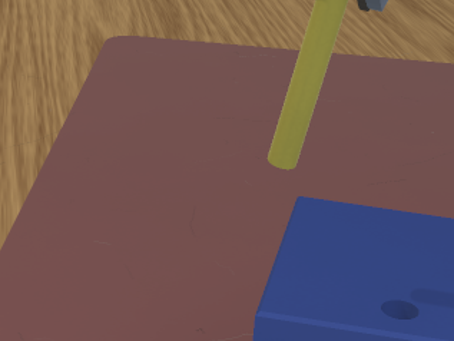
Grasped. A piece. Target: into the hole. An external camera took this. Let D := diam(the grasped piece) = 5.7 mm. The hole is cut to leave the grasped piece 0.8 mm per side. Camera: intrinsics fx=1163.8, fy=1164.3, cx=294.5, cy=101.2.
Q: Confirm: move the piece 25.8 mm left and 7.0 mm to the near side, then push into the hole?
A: No. That move goes the wrong way. Tilt the piece's top 11 degrees left and 4 degrees to the far side, pivoting on its tip. Shift the piece 25.8 mm right and 7.0 mm to the near side. Then guide it straight in.

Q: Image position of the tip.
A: (281, 161)

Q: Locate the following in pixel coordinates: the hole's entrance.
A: (400, 309)

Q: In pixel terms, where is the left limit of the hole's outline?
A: (381, 307)

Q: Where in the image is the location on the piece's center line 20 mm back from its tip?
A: (310, 69)

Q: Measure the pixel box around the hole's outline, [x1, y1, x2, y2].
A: [381, 300, 419, 319]

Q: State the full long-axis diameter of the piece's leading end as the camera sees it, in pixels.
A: 30

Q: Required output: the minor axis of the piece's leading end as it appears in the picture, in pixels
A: 14

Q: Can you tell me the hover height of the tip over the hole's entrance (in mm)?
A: 24.5

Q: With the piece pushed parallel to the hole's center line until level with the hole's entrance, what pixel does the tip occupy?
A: (270, 275)
